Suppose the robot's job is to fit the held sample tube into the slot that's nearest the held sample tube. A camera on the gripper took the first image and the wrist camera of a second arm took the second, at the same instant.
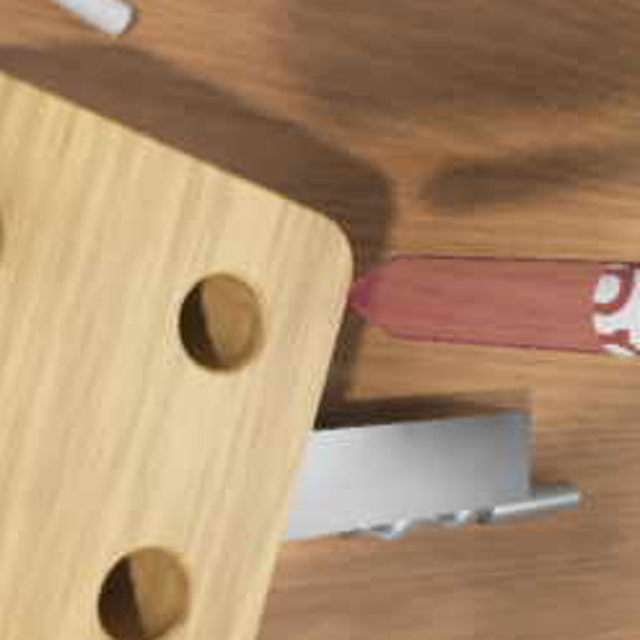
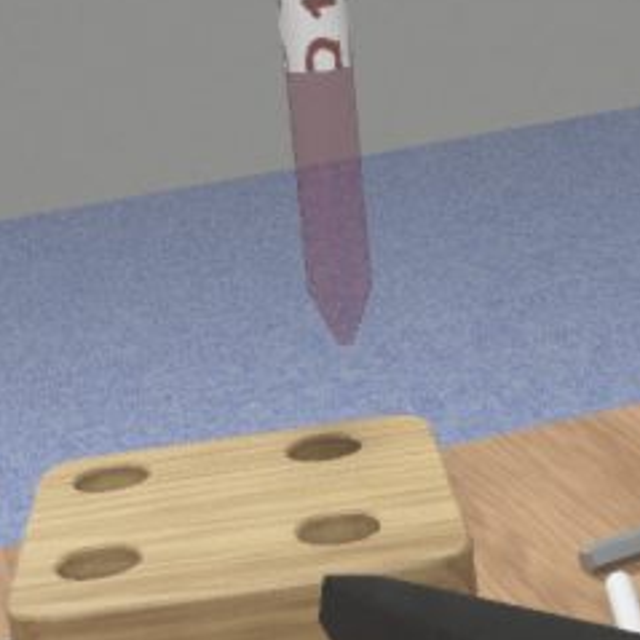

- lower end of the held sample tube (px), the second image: (345, 343)
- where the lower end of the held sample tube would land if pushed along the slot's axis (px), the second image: (367, 513)
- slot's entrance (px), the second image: (338, 526)
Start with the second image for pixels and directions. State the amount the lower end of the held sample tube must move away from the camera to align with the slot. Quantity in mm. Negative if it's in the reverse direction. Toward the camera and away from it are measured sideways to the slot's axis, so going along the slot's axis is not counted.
-4
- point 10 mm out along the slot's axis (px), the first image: (271, 328)
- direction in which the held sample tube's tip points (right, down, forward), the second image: [0.09, 0.97, 0.24]
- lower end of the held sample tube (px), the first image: (353, 294)
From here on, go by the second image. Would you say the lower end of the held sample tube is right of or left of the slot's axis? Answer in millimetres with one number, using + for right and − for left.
5
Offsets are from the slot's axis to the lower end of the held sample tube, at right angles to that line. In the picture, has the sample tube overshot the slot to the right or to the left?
It has overshot to the right.
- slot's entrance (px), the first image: (224, 323)
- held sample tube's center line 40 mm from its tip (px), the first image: (601, 307)
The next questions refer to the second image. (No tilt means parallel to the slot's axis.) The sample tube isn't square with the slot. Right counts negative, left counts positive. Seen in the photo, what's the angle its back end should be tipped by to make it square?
2°
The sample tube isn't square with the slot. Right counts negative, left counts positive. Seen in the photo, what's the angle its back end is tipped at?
-2°
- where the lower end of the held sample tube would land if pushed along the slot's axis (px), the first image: (211, 280)
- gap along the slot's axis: 29 mm
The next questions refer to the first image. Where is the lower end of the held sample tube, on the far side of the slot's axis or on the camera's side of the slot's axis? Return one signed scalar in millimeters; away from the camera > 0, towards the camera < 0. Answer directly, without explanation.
-3
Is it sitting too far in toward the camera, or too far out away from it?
Too far in toward the camera
